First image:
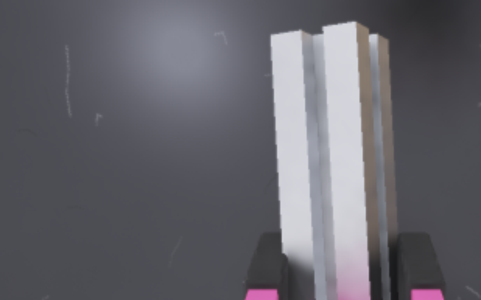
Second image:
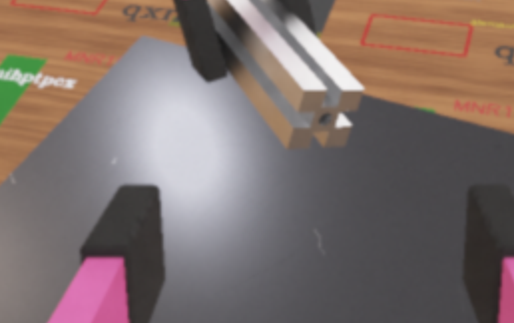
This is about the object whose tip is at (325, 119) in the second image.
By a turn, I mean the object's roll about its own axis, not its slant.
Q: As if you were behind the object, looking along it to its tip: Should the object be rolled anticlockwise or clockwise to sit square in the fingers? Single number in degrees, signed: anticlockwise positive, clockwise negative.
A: -23

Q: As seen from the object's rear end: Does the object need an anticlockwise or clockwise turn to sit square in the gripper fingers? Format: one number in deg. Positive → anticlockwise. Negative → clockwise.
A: -23

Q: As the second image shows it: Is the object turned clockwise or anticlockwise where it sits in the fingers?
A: clockwise
